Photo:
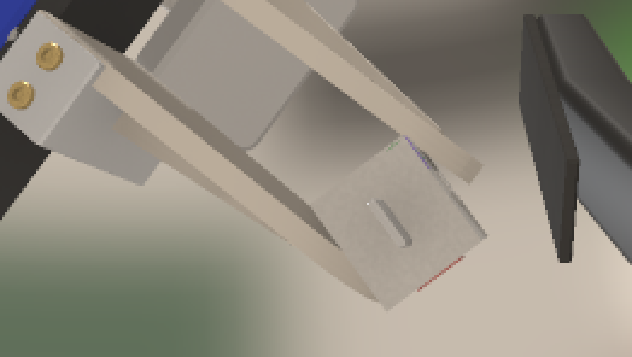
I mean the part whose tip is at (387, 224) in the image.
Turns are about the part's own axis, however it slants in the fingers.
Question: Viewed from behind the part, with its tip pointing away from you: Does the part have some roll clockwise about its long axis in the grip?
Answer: No

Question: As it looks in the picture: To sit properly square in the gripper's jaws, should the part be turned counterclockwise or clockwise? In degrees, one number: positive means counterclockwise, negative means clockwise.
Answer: 17
